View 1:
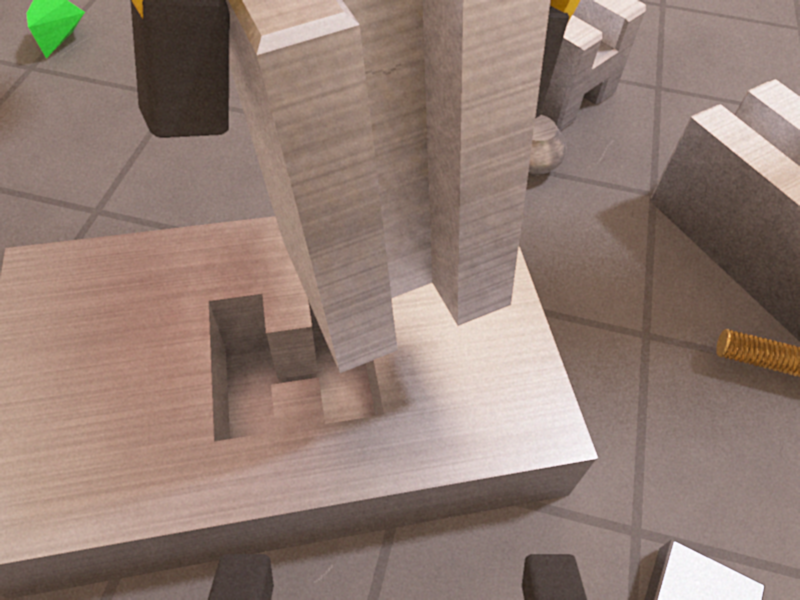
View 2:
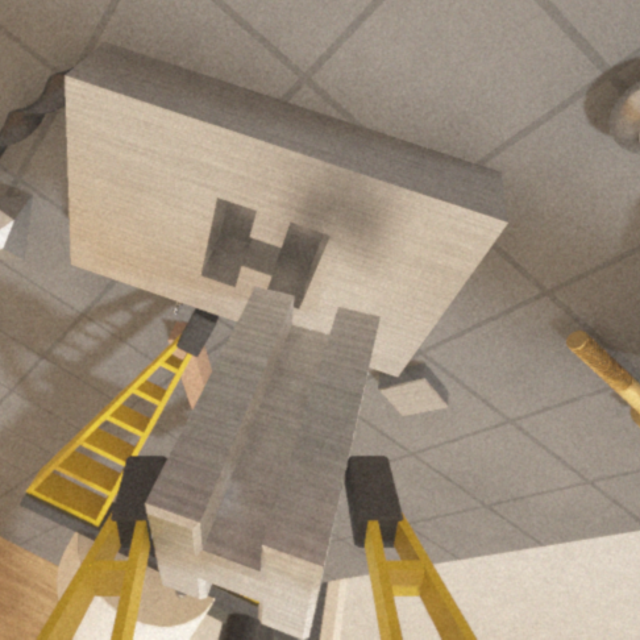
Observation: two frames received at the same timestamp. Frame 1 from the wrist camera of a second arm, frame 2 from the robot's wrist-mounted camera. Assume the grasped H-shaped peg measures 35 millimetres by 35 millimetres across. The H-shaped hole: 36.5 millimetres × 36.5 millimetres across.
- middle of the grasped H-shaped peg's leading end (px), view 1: (392, 275)
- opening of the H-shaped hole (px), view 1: (292, 354)
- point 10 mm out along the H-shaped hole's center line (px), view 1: (287, 332)
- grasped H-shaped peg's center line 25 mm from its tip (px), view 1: (382, 185)
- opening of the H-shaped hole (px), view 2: (260, 257)
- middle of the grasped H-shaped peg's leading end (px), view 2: (312, 341)
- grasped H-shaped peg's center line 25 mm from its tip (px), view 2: (288, 410)
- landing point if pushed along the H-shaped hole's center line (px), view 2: (326, 280)
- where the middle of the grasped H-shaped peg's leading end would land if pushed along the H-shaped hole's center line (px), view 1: (389, 341)

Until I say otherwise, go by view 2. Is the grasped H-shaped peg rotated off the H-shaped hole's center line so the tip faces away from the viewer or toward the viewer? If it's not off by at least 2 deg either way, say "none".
away

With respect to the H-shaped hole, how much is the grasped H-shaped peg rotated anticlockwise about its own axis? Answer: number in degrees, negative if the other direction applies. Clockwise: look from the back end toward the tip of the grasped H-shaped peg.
+12.4

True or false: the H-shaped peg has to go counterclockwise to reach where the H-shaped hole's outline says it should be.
False.

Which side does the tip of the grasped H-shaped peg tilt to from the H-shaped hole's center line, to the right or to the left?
right

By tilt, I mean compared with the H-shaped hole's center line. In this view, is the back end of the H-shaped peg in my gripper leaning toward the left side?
Yes

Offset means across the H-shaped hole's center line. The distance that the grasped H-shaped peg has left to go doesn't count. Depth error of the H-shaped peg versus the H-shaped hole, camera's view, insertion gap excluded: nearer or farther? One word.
farther

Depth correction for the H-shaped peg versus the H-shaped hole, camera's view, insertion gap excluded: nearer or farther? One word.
nearer
